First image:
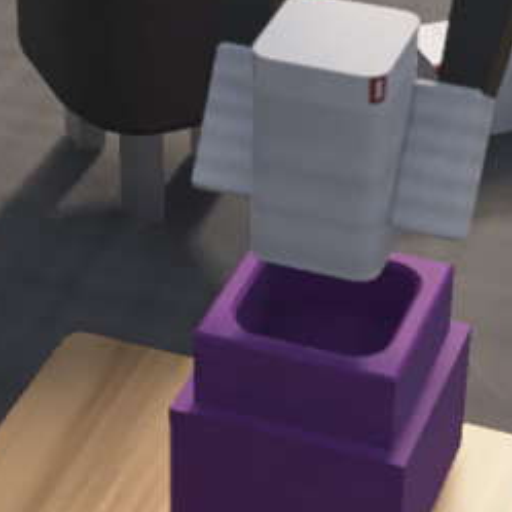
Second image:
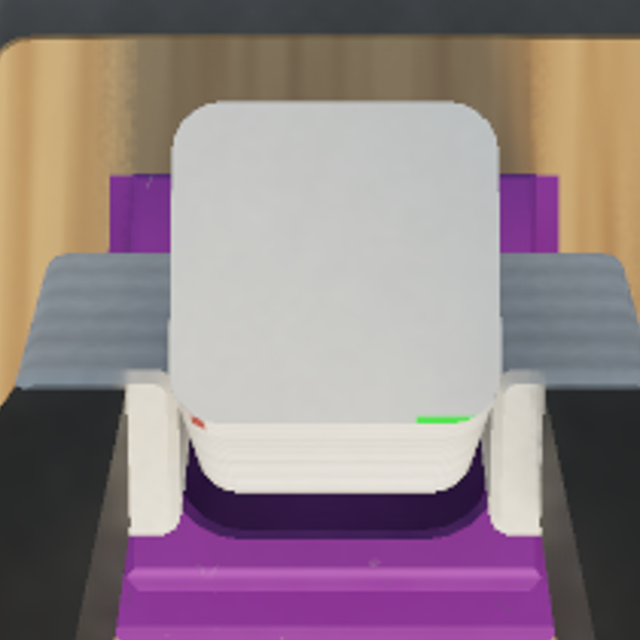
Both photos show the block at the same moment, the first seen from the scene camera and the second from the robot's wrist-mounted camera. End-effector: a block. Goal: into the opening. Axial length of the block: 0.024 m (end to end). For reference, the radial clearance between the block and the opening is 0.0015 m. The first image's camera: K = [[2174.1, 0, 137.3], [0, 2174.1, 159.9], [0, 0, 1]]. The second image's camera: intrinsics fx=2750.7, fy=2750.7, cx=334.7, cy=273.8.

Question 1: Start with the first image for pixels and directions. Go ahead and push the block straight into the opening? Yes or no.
Yes. It's lined up and straight, so push it straight in.
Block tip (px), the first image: [329, 234]
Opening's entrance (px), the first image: [326, 296]
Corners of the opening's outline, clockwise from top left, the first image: [278, 238], [425, 270], [379, 360], [224, 323]
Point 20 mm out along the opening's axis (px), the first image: [332, 139]
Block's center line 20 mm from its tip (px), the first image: [335, 71]
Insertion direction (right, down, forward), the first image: [0.02, 0.84, 0.54]
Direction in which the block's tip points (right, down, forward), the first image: [0.02, 0.84, 0.54]
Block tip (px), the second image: [335, 356]
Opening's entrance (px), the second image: [334, 371]
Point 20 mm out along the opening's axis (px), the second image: [333, 302]
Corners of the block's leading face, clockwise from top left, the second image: [199, 222], [470, 222], [473, 492], [196, 492]
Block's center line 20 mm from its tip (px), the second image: [335, 280]
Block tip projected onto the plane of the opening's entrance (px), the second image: [335, 379]
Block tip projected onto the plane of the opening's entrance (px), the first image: [327, 294]
